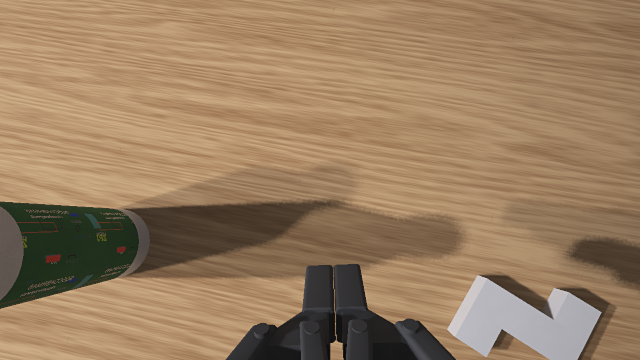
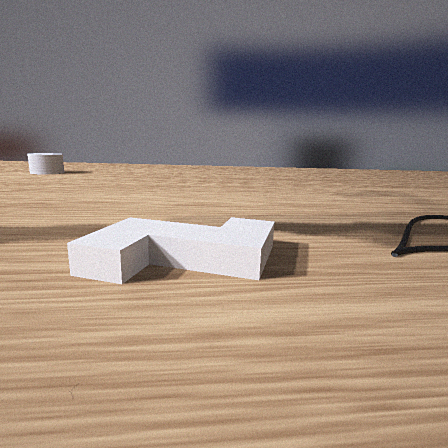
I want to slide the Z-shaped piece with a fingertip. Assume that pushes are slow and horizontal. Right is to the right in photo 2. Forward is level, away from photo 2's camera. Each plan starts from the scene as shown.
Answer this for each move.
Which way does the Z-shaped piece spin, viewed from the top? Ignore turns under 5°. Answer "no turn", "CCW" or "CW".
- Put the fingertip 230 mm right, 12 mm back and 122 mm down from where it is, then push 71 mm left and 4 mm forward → no turn
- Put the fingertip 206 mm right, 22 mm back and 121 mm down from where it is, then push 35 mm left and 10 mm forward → no turn
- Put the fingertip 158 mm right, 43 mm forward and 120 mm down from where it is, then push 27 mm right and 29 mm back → CW
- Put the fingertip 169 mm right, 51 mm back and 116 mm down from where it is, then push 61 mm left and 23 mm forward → CW
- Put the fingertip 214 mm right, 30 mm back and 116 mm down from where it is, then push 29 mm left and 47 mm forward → CCW
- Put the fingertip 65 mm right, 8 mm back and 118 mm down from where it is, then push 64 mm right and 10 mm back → CCW
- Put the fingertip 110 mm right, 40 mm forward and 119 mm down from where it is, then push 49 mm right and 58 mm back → CCW
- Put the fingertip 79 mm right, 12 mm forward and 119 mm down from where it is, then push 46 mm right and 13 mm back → no turn
